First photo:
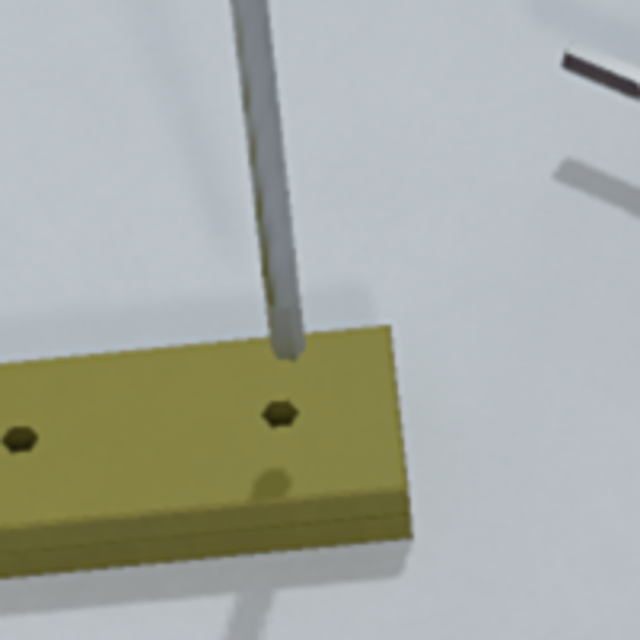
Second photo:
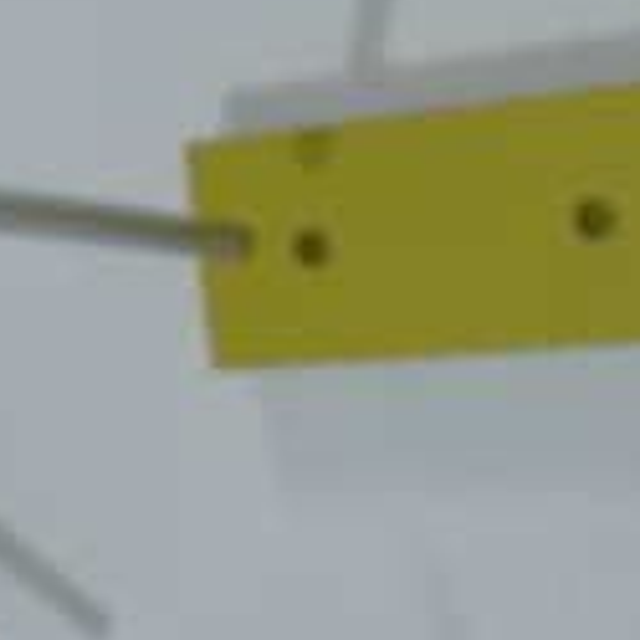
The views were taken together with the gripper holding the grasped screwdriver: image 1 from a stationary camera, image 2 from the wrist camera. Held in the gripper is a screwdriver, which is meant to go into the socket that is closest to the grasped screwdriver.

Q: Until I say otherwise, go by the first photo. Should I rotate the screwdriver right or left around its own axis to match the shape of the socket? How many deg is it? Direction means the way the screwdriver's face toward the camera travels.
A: Unclear from this view: probably between 9 deg left and 19 deg right. I'd look again from closer, or from another side.
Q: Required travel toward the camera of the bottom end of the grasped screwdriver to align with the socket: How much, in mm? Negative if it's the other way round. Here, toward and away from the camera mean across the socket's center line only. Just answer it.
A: -1.5
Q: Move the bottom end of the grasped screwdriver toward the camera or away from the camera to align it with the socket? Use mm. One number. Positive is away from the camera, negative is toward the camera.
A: 1.5
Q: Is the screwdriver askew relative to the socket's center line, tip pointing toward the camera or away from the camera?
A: away
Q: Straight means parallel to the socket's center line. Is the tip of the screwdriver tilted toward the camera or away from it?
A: away
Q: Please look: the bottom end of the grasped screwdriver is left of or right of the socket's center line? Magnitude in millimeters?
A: right, 1.5 mm
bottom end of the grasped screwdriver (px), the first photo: (288, 348)
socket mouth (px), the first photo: (280, 414)
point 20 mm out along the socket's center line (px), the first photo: (266, 285)
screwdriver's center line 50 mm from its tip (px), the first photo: (255, 58)
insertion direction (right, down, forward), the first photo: [0.08, 0.69, 0.72]
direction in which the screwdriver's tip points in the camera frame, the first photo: [0.08, 0.59, 0.80]
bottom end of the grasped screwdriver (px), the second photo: (241, 242)
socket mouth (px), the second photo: (311, 248)
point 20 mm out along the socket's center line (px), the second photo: (217, 264)
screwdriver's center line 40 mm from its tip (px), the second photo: (8, 211)
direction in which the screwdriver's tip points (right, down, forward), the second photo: [0.59, 0.12, 0.80]
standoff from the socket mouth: 11.7 mm
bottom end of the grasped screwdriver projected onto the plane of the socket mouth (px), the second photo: (294, 234)
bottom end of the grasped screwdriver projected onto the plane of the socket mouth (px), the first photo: (296, 423)
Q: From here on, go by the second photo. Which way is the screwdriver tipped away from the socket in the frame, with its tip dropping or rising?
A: dropping
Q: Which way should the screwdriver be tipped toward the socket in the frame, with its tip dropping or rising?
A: rising
